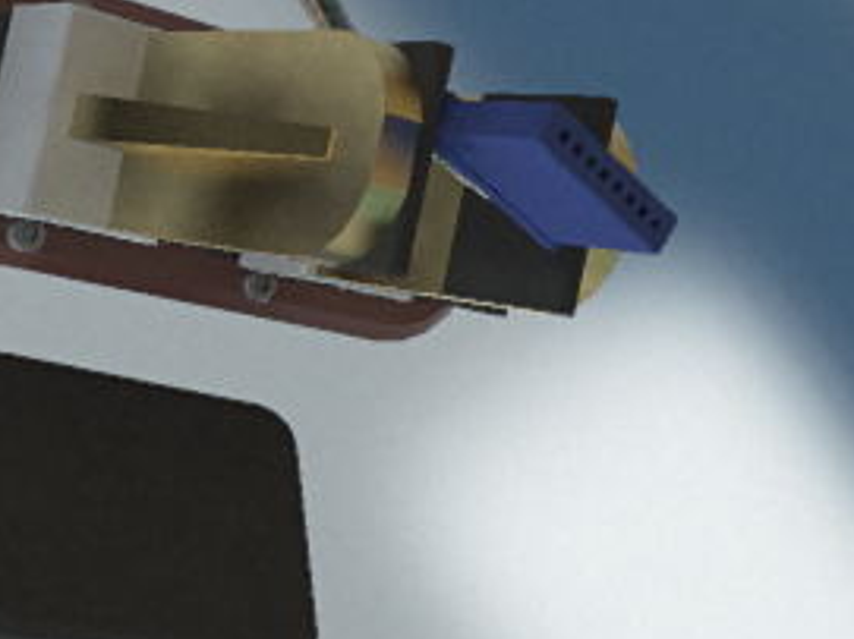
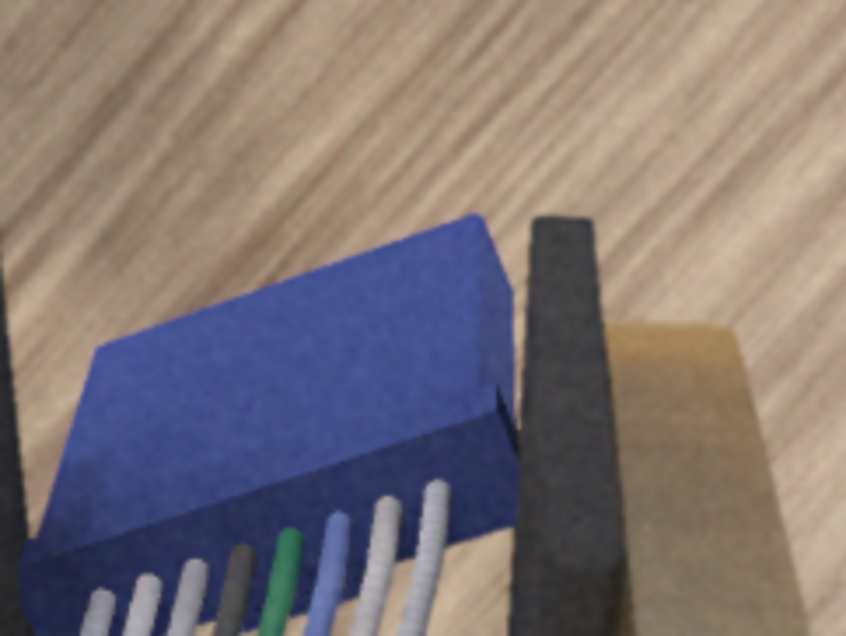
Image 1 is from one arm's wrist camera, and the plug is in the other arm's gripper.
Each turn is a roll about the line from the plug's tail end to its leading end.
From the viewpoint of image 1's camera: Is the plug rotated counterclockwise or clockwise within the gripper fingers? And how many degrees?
Clockwise, 23°

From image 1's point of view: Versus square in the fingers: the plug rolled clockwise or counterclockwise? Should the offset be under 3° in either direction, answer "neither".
Clockwise

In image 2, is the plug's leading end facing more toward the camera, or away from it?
Away
